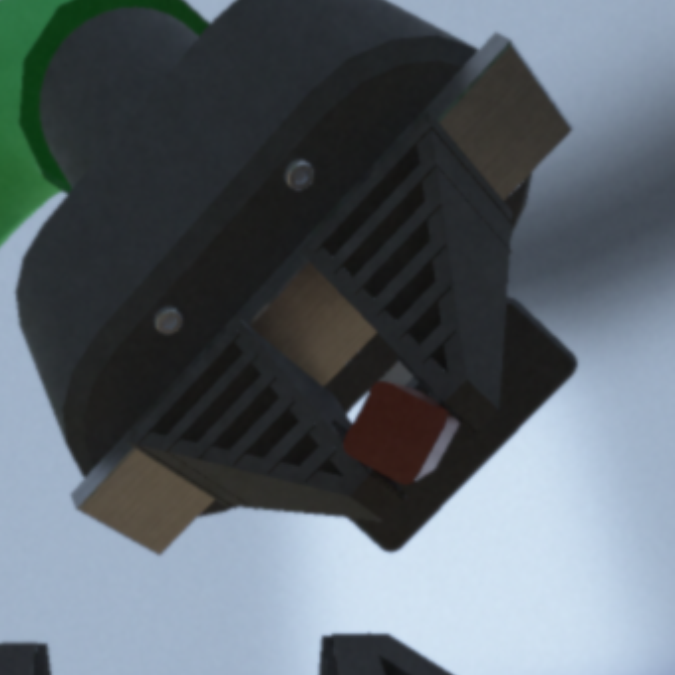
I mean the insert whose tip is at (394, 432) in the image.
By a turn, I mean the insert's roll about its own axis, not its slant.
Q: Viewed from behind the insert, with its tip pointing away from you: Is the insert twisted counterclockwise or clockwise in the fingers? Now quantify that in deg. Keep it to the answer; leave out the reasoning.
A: clockwise, 17 degrees
